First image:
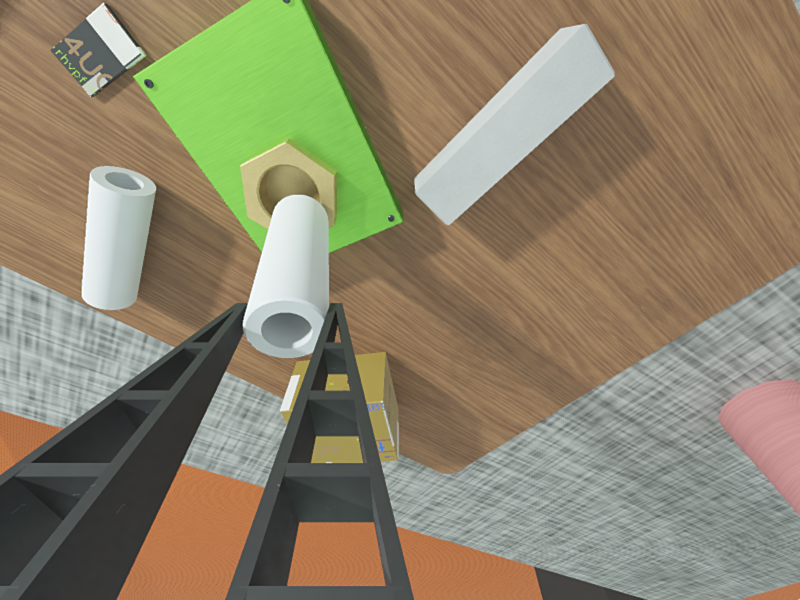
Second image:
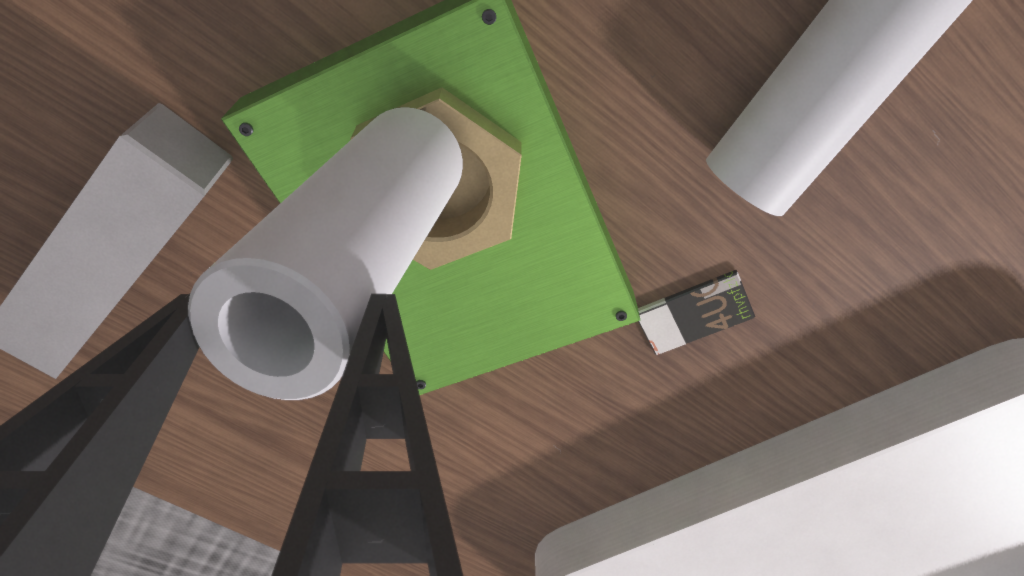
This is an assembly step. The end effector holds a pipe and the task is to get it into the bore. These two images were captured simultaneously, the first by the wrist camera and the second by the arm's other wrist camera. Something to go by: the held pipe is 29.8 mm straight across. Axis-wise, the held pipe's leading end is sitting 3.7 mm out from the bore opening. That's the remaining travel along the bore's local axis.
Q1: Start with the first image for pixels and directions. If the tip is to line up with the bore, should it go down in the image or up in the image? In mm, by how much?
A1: up, 12 mm
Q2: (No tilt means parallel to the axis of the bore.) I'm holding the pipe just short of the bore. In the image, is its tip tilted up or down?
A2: Up
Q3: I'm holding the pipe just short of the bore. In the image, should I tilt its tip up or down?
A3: Down
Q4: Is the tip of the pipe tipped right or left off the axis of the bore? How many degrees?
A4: left, 9°
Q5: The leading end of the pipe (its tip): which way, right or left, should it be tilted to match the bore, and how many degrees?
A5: Right, 9°
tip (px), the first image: (301, 220)
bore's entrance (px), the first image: (289, 197)
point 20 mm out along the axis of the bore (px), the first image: (278, 210)
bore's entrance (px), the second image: (434, 191)
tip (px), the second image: (411, 159)
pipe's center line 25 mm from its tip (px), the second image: (383, 193)
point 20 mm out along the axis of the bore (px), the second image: (427, 224)
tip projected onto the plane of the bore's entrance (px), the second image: (412, 154)
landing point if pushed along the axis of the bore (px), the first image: (302, 218)
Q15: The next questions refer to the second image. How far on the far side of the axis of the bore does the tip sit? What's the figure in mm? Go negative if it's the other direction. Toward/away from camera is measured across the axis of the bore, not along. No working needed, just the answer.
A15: -10
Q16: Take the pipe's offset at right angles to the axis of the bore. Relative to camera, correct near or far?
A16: Far
